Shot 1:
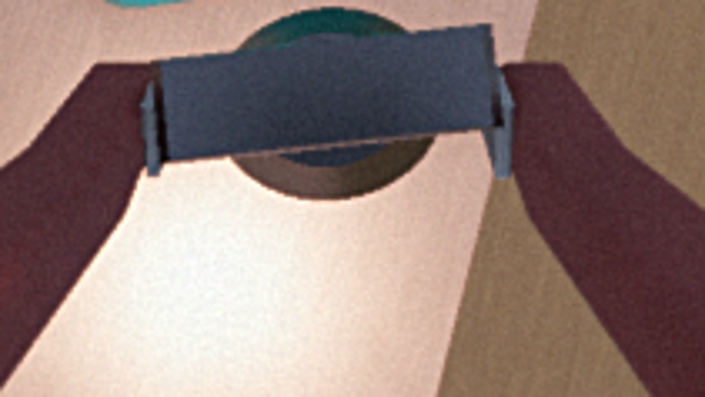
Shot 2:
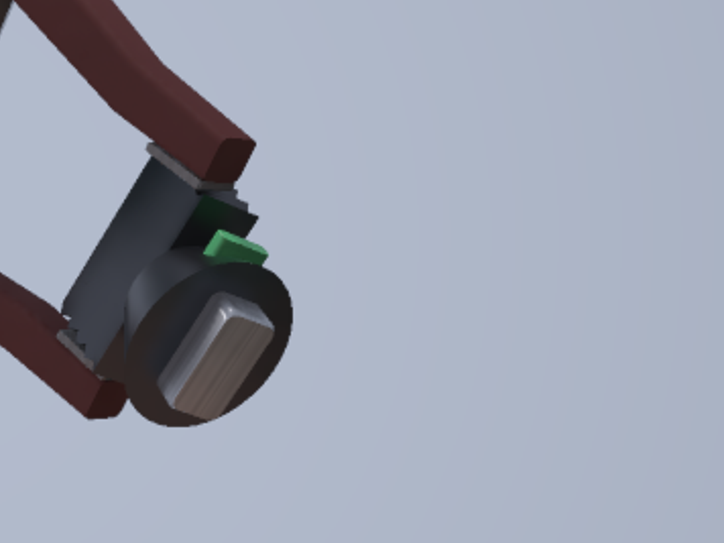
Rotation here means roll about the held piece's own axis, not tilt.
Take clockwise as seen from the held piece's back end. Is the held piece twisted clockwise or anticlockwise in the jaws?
anticlockwise

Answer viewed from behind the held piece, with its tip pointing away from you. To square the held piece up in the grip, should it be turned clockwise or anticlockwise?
clockwise

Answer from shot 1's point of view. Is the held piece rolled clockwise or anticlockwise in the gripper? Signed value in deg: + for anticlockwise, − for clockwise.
6

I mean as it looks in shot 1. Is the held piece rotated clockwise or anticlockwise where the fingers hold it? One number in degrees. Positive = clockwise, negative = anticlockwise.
-6
